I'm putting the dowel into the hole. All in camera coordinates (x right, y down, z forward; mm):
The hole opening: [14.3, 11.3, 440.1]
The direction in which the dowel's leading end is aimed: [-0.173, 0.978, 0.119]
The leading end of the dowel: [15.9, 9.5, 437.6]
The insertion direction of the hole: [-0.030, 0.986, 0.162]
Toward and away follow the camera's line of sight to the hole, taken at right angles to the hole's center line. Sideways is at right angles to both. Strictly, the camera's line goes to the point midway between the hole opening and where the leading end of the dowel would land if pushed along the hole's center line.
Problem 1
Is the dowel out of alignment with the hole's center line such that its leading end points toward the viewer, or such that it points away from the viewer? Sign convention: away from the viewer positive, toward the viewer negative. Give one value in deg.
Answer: -3
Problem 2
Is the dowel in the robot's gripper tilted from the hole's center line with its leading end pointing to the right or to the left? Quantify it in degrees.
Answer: left, 8°
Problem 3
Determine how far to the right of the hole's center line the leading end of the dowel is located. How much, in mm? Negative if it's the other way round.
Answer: +1.6
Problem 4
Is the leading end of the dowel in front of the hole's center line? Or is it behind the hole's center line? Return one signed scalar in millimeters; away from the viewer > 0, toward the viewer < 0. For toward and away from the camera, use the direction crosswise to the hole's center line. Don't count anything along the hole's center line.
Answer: -2.1
